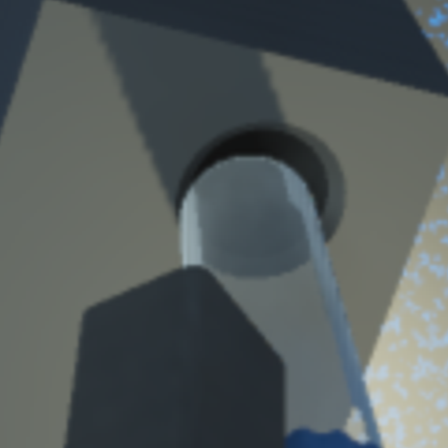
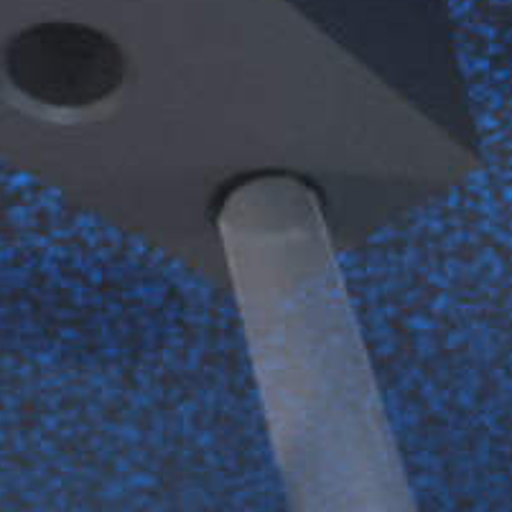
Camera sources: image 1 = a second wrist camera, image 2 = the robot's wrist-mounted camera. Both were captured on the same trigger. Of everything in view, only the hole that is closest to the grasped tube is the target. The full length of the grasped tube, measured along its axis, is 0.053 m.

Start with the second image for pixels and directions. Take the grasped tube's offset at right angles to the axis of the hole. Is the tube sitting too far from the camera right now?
No
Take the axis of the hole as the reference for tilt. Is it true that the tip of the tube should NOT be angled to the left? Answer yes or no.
yes
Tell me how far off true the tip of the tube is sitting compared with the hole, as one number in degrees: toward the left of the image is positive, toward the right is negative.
9°
